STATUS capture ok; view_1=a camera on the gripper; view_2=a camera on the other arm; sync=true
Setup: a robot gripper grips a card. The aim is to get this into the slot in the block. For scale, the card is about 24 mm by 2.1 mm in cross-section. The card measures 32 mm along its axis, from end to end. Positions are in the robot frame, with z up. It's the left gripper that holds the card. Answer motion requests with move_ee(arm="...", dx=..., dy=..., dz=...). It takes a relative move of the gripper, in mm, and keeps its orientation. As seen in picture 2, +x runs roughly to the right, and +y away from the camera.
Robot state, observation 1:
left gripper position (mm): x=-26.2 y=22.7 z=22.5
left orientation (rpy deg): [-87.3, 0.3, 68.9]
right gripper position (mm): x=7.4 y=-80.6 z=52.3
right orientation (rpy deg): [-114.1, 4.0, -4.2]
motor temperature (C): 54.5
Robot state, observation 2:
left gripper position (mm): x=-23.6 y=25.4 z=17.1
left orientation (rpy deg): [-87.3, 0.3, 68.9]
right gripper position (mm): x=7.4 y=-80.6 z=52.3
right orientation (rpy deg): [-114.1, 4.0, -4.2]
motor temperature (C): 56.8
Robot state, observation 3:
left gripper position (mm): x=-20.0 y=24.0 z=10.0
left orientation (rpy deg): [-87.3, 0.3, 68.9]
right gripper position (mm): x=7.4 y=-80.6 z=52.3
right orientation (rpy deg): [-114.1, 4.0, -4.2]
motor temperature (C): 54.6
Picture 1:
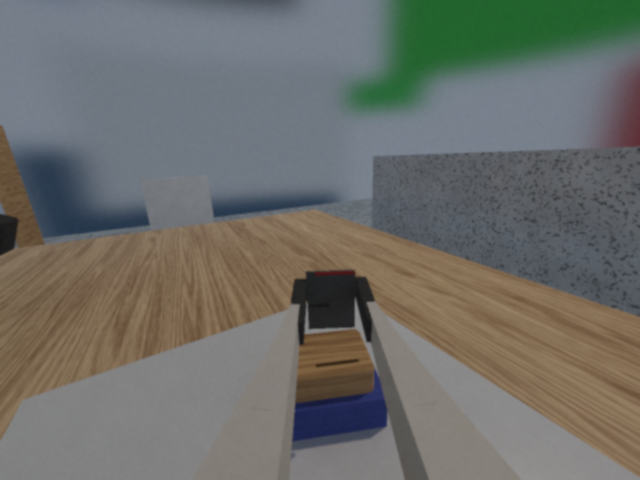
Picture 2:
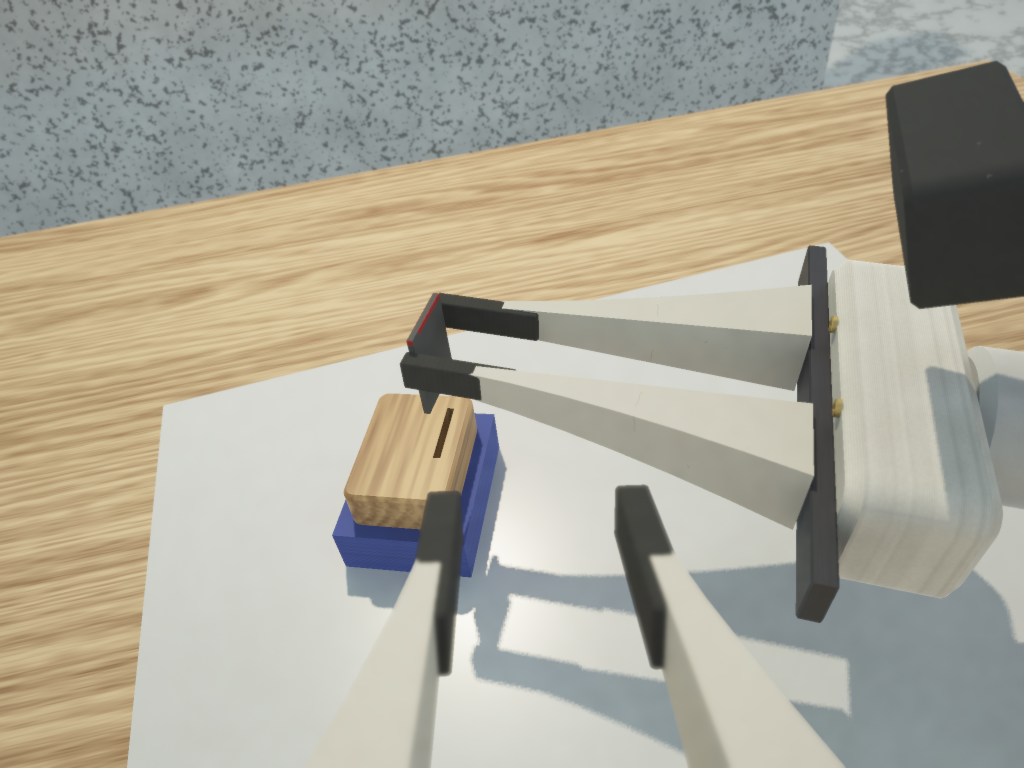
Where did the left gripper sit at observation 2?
x=-23.6 y=25.4 z=17.1
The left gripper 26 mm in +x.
move_ee(arm="left", dx=26.0, dy=0.0, dz=0.0)
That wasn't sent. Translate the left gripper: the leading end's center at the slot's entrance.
move_ee(arm="left", dx=-2.3, dy=4.0, dz=-25.9)
